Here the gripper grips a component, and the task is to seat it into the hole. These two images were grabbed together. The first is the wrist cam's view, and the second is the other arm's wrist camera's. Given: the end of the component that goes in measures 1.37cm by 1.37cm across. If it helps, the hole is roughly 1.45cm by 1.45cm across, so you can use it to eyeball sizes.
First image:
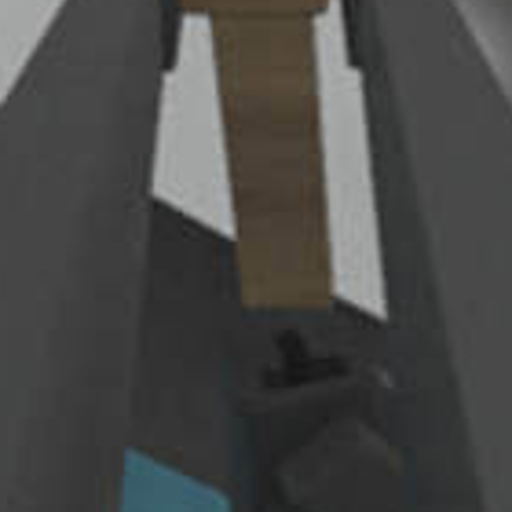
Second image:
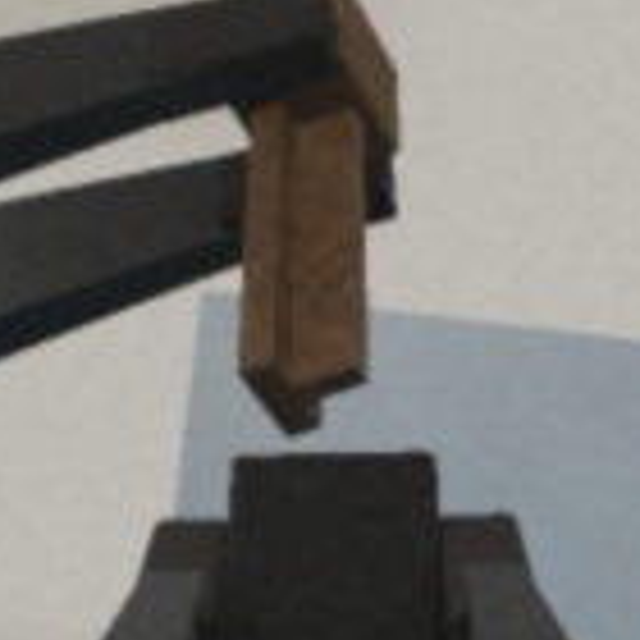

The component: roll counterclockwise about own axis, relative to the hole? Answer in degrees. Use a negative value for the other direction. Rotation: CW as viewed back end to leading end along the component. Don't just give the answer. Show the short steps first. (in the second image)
Across its leading end, its midline runs from (262, 409) to (362, 376)
Matched to the hole, that would run from (256, 393) to (367, 391)
So it's rolled about 24° clockwise
Answer: -24

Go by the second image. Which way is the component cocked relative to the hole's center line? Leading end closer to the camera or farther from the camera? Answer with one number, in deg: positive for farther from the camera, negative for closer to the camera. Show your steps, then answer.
Leading end at (312, 392)
50 mm back along its center line: (314, 139)
If it were straight, that would be at (314, 123)
The difference has a component of 15.9 px farther from the camera
At about 5.16 px/mm, that's 15.9 / 5.16 = 3.1 mm
Its back end leans asin(3.1 / 50) = 4° that way, so its leading end points closer to the camera
Answer: -4

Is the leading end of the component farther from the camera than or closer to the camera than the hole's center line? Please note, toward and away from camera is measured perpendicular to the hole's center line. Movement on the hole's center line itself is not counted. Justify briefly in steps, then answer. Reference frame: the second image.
The second image: leading end at (312, 392), hole at (335, 511)
The first image: leading end at (293, 281), hole at (295, 355)
Let g be the gap along the axis, d the offset away from the second image's camera, and s the offset to the right in the second image
s ≈ -2.8 mm
In the second image it looks 14.6 mm out along the axis: 0.82 g - 0.57 d - 0.01 s = 14.6
In the first image it looks -0.1 mm across the axis (right is positive): -0.95 d - 0.31 s = -0.1
Solving: g = 18.5 mm, d = 1.0 mm
Answer: farther
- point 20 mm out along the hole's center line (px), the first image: (293, 262)
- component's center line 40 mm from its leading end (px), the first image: (272, 62)
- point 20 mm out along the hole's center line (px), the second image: (334, 377)
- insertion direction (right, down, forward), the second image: [0.04, 0.82, -0.57]
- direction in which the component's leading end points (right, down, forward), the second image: [0.04, 0.78, -0.62]
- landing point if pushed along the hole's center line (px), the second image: (311, 517)
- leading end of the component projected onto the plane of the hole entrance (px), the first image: (295, 366)
